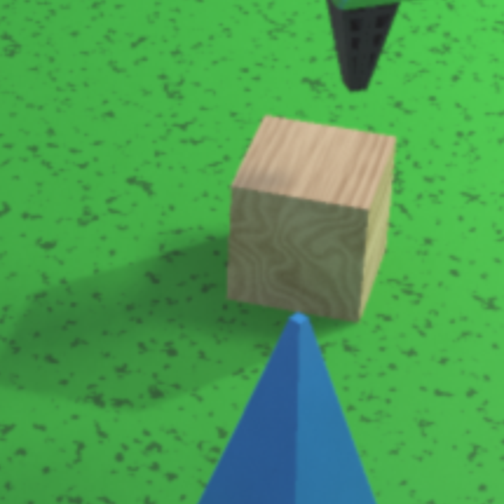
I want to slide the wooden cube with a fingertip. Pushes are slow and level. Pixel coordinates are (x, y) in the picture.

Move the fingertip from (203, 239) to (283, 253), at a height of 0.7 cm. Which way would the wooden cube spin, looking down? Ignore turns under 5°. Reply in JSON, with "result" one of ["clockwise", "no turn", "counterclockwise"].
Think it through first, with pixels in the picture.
In the picture, it goes mostly right.
The center of mass is at (311, 217). Projected to the push's height, it's at (308, 259).
The push's line passes through the center of mass.
Pushing right, through the center of mass, slides it with almost no turn.
Answer: {"result": "no turn"}
